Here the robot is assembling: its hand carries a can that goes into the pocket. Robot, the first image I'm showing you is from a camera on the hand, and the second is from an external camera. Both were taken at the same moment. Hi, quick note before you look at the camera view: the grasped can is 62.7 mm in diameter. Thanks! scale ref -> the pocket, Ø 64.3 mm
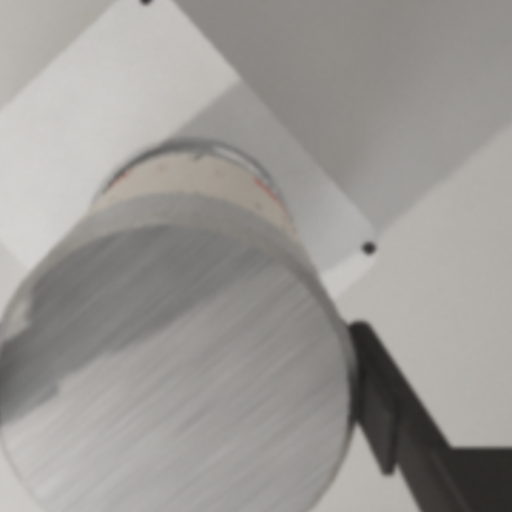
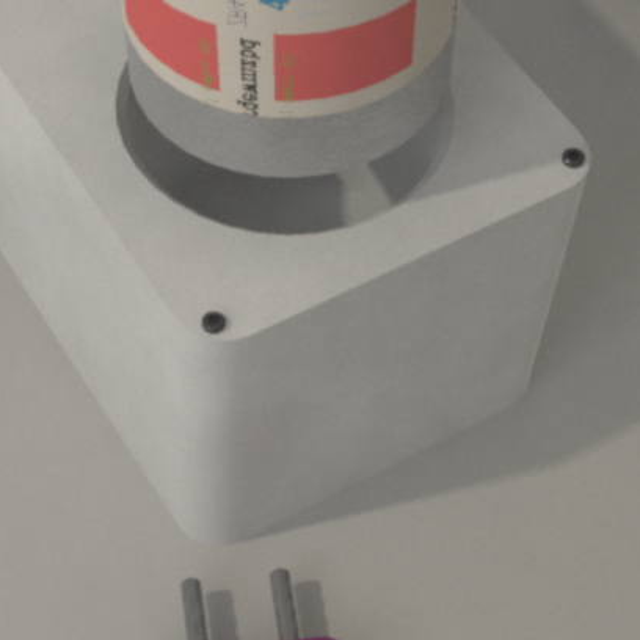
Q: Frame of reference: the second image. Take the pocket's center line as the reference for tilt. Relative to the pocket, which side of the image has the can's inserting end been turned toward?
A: Right
